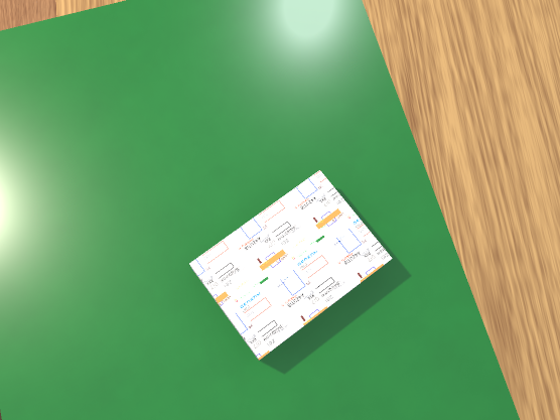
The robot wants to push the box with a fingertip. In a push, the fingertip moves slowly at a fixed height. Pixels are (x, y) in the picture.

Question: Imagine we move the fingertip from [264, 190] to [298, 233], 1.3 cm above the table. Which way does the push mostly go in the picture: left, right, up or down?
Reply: down

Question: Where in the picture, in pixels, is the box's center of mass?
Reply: [289, 264]

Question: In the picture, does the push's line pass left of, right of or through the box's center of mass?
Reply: Right of it

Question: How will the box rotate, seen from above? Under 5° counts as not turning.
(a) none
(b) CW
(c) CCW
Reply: b
